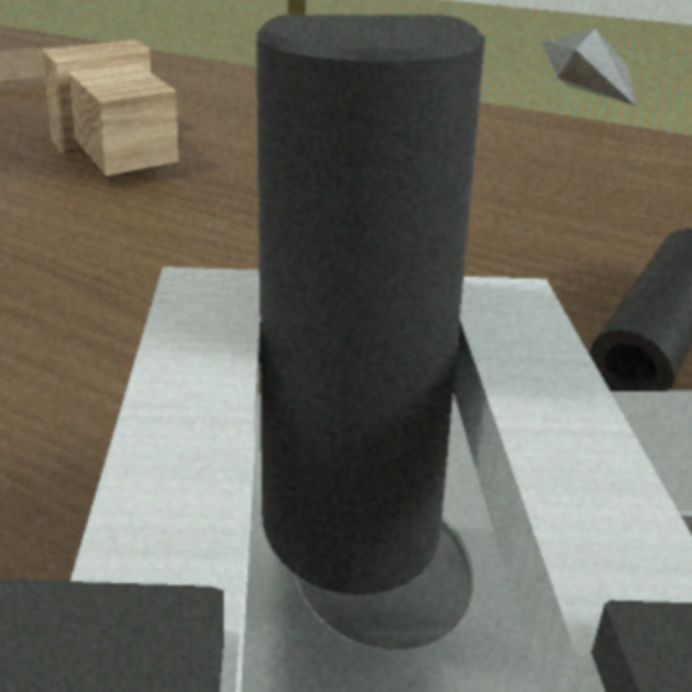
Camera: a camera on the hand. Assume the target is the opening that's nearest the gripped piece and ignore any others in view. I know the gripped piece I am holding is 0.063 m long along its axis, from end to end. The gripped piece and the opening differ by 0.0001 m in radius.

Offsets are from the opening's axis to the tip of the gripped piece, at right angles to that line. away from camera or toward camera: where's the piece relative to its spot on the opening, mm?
toward camera, 1.2 mm
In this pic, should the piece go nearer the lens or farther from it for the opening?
Farther
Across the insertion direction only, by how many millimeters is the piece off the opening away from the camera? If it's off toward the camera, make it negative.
-1.2 mm
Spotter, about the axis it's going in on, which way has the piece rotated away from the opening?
Clockwise
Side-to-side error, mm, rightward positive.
-4.3 mm
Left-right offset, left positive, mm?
4.3 mm
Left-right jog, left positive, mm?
-4.3 mm
